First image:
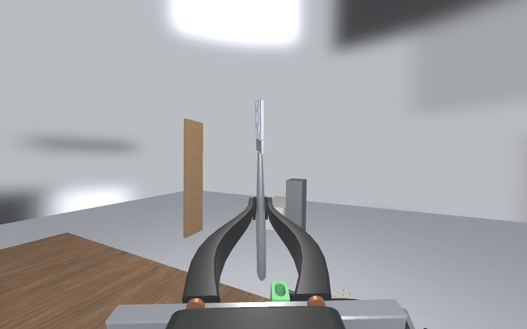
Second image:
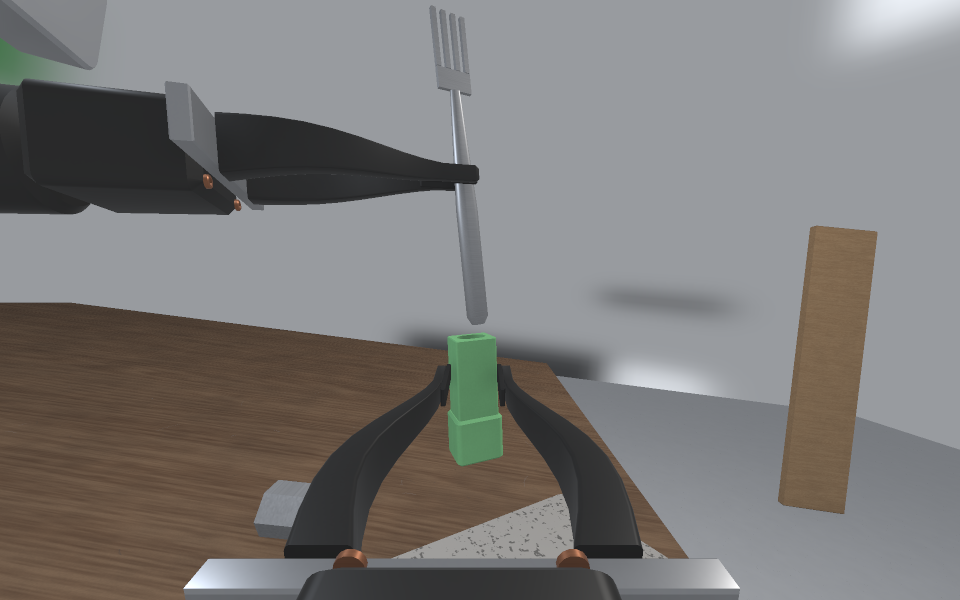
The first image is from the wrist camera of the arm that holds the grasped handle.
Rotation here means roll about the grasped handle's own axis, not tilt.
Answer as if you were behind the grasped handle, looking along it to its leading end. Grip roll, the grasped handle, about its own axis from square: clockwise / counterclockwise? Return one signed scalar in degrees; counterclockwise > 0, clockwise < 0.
13

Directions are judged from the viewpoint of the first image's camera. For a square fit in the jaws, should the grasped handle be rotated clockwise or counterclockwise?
Clockwise
